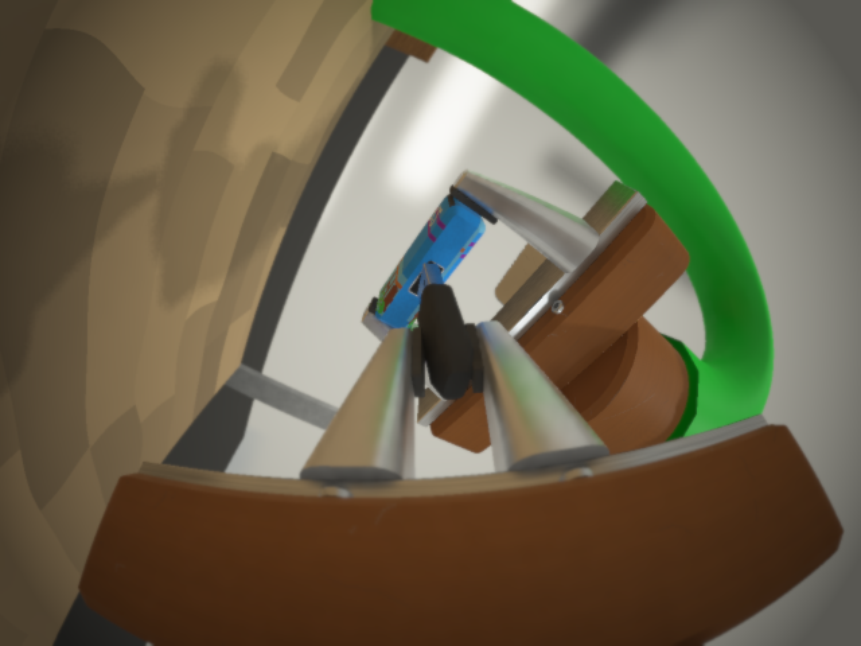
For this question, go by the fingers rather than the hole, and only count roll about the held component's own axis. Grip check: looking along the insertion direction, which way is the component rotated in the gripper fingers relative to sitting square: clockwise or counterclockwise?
Clockwise
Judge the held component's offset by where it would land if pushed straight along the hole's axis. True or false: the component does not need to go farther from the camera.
False
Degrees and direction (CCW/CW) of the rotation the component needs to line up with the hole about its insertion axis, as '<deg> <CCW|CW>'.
24 CW
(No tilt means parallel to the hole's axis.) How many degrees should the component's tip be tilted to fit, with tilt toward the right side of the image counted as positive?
8°
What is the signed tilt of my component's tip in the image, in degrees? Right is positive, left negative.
-8°
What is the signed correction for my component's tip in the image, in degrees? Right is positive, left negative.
8°
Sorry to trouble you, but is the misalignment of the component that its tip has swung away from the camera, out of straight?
No
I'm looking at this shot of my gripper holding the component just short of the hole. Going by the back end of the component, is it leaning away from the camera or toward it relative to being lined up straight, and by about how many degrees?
Away from the camera, 6°
